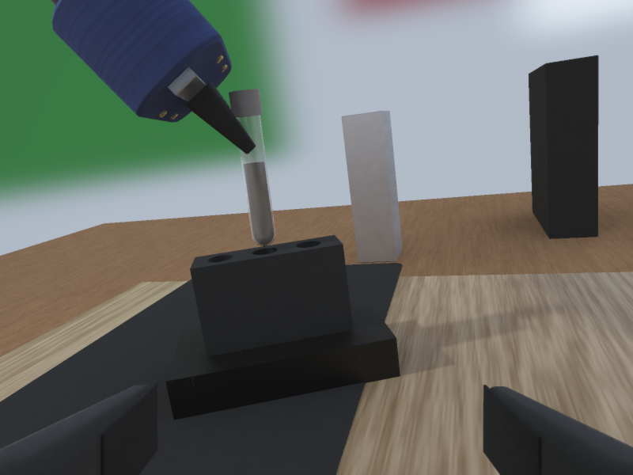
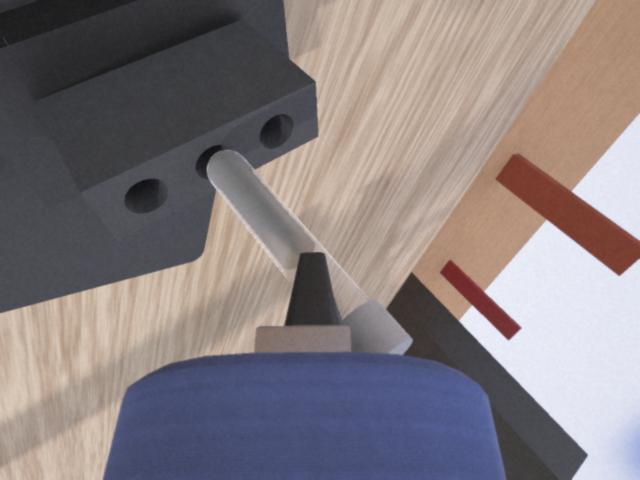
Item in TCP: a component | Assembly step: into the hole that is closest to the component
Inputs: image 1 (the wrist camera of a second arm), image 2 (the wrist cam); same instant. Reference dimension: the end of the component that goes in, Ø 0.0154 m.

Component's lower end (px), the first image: (265, 245)
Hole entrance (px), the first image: (264, 251)
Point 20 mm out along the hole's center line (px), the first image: (260, 221)
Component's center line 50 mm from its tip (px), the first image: (254, 168)
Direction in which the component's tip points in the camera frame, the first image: [0.11, 0.97, 0.23]
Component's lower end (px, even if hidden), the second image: (218, 159)
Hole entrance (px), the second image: (215, 162)
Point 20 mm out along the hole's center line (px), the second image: (240, 194)
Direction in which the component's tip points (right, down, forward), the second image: [-0.59, -0.67, 0.45]
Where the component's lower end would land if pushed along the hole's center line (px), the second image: (214, 154)
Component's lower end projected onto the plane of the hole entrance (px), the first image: (266, 249)

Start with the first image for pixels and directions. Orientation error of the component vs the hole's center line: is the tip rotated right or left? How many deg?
Left, 1.1°

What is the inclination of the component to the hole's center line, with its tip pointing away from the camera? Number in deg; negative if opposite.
+0.9

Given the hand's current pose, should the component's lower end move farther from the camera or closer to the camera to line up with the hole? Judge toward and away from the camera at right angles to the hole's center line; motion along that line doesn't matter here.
Closer

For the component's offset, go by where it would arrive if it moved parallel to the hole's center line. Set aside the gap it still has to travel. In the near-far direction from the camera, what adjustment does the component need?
Move it nearer the camera.

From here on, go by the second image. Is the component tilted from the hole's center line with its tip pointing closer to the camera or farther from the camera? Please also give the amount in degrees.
Closer, 1.1°

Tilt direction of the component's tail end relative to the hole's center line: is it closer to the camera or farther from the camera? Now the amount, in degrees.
Farther, 1.1°
